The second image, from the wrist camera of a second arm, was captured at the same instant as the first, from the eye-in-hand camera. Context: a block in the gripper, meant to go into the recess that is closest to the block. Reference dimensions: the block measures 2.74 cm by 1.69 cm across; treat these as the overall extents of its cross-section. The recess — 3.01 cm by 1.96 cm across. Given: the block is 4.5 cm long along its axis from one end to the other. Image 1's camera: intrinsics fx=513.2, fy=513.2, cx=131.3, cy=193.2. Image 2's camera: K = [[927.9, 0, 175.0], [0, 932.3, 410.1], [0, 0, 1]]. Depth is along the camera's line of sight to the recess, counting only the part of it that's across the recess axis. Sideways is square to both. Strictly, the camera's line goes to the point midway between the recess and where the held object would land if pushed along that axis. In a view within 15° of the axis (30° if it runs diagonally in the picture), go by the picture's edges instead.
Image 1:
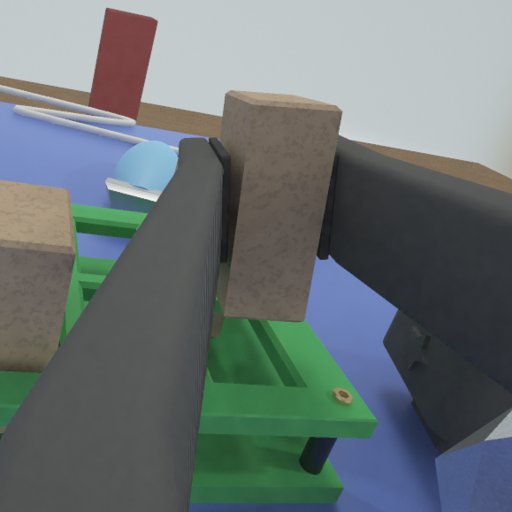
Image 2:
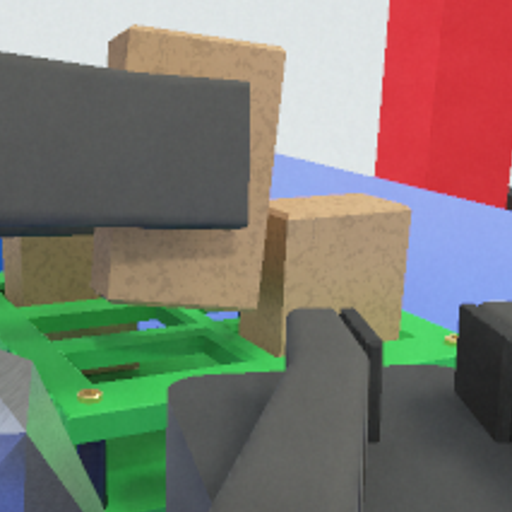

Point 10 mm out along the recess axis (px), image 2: [154, 301]
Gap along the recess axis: 9.9 mm
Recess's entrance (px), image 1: [234, 333]
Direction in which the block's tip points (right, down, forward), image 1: [-0.08, 0.96, 0.26]
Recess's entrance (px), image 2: [155, 353]
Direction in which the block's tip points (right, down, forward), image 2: [-0.09, 0.97, 0.23]
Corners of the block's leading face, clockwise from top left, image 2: [95, 292], [223, 301], [250, 312], [111, 303]
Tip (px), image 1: [248, 292]
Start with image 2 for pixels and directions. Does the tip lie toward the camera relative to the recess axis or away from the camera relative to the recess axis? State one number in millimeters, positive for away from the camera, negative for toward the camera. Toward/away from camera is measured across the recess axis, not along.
-0.2
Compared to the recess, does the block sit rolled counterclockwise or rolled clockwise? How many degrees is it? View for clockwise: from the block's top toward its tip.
Clockwise, 9.0°
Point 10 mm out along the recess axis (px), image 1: [247, 298]
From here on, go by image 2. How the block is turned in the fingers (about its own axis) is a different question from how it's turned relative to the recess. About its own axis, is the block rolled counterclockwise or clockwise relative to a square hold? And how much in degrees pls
Counterclockwise, 0.2°
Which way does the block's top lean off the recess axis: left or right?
Right
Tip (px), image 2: [171, 302]
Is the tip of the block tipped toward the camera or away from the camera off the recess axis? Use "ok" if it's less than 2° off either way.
Toward
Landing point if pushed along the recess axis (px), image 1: [236, 326]
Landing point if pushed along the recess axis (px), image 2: [171, 353]
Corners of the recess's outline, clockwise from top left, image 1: [180, 293], [250, 299], [300, 383], [214, 378]
